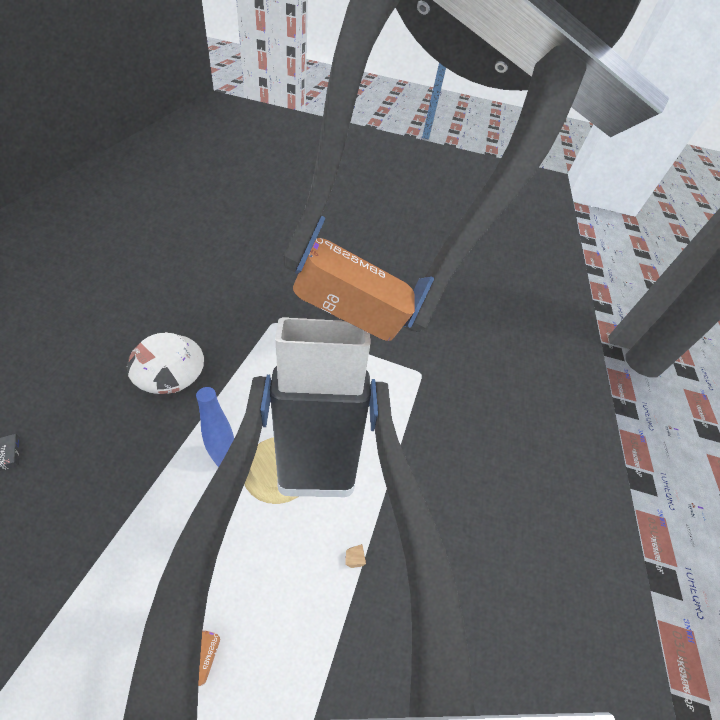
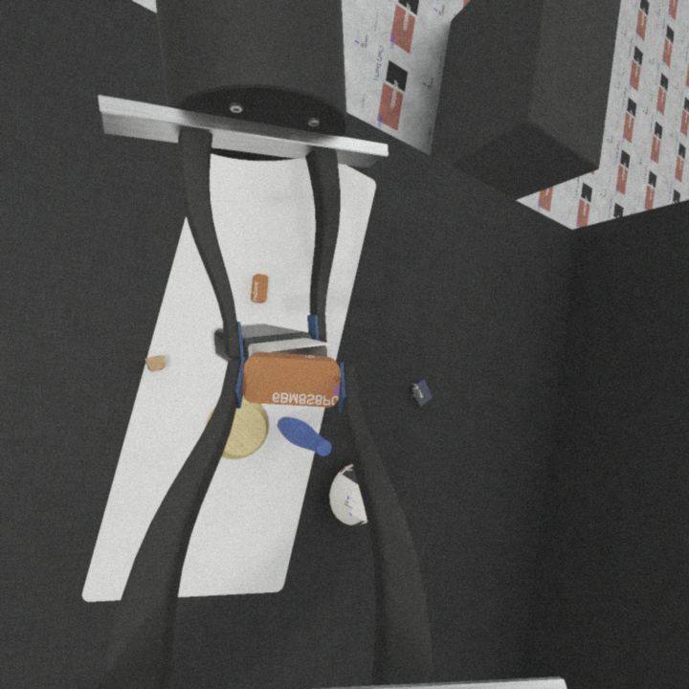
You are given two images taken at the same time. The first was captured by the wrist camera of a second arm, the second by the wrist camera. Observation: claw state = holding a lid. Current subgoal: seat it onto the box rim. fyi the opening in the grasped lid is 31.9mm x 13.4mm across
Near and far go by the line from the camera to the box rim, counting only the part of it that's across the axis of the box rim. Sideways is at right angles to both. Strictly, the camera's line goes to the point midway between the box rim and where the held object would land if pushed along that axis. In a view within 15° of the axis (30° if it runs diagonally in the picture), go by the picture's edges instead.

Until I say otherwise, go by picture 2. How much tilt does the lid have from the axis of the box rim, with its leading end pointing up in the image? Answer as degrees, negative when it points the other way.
+10
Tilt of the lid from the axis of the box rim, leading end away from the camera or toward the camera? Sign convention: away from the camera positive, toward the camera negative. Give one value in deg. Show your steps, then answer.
Leading end at (292, 375)
10 mm back along its center line: (292, 380)
If it were straight, that would be at (302, 380)
The difference has a component of 8.0 px toward the camera
At about 2.32 px/mm, that's 8.0 / 2.32 = 3.4 mm
Its tail end leans asin(3.4 / 10) = 20° that way, so its leading end points away from the camera
Answer: +20
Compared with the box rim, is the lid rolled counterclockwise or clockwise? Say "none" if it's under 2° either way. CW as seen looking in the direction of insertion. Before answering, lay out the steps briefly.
Across its leading end, its midline runs from (247, 372) to (336, 378)
Matched to the box rim, that would run from (247, 378) to (336, 372)
So it's rolled about 8° clockwise
Answer: Clockwise
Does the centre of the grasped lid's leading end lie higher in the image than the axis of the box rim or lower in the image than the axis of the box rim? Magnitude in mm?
Lower, 7.0 mm
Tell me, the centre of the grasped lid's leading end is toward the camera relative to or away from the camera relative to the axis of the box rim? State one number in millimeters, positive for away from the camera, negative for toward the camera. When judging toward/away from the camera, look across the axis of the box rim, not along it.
-4.3
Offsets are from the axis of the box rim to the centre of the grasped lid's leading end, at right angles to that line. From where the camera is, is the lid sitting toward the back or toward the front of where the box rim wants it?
front
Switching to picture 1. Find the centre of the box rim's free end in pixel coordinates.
(323, 331)
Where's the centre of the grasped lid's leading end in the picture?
(346, 304)
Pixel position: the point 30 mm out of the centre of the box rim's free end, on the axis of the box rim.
(327, 250)
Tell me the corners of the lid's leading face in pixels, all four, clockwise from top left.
(301, 265), (394, 314), (392, 345), (289, 294)
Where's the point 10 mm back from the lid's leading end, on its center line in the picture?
(361, 282)
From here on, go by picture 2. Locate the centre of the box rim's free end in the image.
(299, 360)
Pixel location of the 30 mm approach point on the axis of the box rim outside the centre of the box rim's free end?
(331, 372)
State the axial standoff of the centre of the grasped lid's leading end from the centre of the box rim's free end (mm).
8.6 mm
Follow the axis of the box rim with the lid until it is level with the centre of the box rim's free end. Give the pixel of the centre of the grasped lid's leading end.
(285, 372)
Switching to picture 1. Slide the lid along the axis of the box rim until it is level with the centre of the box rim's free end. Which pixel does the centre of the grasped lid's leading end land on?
(344, 325)
